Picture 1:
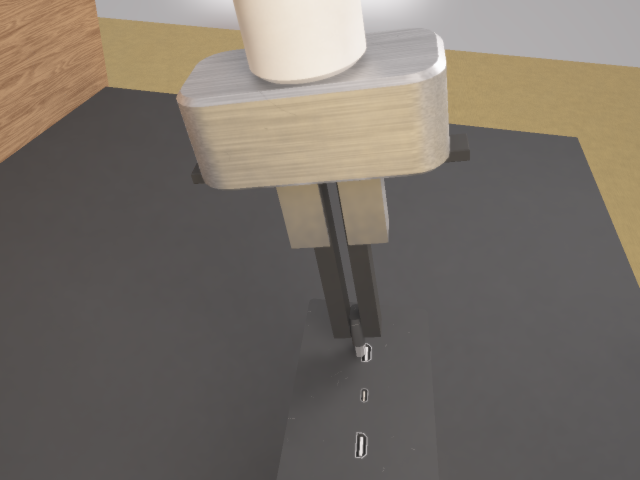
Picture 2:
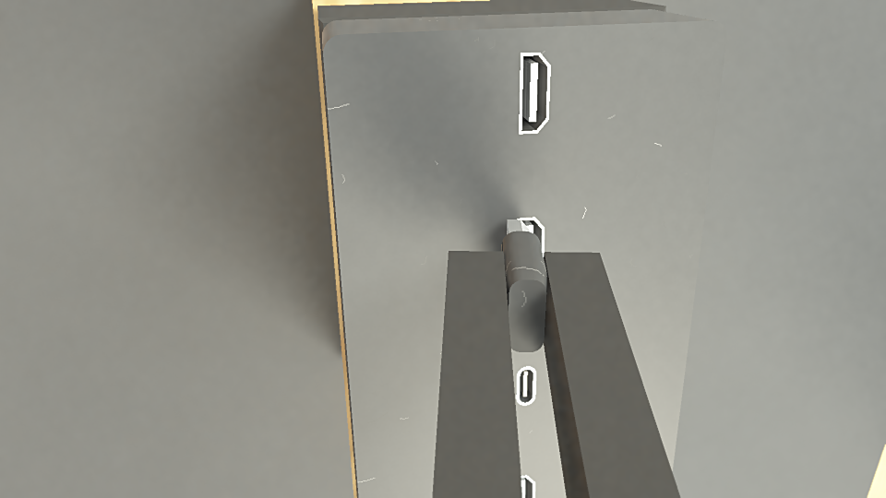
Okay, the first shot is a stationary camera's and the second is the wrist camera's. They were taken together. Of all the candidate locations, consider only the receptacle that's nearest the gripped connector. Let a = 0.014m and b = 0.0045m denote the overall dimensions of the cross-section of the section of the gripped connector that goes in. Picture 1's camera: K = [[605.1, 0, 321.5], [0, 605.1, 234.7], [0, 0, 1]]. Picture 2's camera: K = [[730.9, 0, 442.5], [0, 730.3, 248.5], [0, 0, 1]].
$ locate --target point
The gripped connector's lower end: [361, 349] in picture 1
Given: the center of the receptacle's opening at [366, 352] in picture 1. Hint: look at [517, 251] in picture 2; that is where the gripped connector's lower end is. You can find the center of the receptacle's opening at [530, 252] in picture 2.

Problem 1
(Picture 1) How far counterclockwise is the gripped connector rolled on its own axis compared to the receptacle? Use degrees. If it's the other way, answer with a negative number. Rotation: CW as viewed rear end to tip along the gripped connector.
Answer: -0.9

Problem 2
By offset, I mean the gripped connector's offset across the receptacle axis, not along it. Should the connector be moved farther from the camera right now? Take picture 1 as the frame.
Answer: No

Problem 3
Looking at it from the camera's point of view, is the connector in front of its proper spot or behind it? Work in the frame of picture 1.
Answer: behind

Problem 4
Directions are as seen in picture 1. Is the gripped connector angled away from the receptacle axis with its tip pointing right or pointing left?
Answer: right

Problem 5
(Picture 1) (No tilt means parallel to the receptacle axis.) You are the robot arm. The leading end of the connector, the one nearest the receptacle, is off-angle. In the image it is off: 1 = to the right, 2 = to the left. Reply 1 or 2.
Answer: 1

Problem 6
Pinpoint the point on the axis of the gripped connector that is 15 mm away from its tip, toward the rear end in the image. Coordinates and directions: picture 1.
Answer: [358, 330]

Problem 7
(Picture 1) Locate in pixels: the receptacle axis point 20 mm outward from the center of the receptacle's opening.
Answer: [369, 327]

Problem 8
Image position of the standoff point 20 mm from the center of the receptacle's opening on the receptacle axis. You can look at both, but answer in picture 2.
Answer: [559, 293]

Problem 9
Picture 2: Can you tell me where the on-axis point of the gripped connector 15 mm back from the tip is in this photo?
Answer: [521, 281]

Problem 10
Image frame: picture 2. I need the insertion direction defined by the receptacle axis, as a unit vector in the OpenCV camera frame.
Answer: [-0.16, -0.38, 0.91]

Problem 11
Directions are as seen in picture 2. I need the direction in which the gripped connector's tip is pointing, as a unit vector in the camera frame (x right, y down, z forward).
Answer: [0.04, -0.38, 0.92]

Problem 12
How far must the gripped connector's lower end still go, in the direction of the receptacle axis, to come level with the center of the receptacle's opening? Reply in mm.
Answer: 1.5 mm

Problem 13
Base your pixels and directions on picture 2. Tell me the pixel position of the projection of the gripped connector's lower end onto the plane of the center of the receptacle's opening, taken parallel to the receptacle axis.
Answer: [515, 248]

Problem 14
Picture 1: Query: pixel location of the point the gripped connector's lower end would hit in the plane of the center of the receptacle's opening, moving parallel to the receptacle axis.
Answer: [361, 350]
